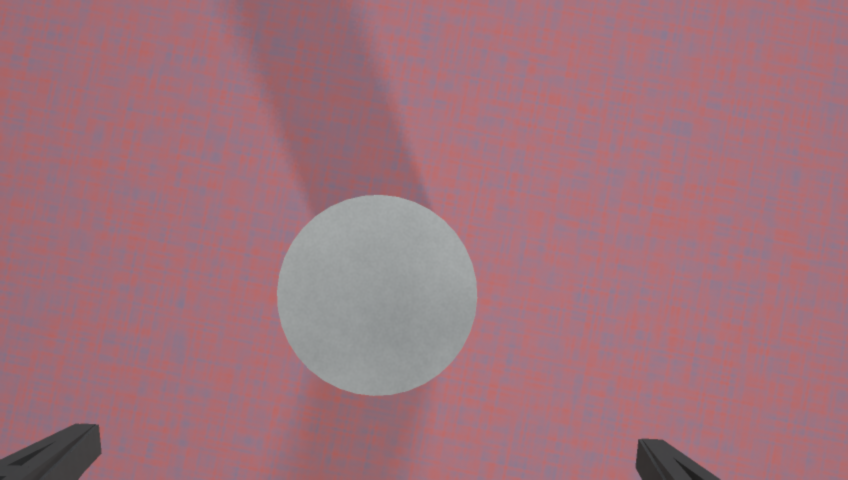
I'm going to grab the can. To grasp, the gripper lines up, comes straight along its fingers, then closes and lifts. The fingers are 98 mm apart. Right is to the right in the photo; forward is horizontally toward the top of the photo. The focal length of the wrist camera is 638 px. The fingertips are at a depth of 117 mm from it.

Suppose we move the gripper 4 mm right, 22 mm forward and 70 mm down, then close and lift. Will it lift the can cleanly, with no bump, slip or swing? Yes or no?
Yes

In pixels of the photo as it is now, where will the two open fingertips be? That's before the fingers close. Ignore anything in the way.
(238, 298) and (571, 306)

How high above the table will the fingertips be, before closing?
115 mm
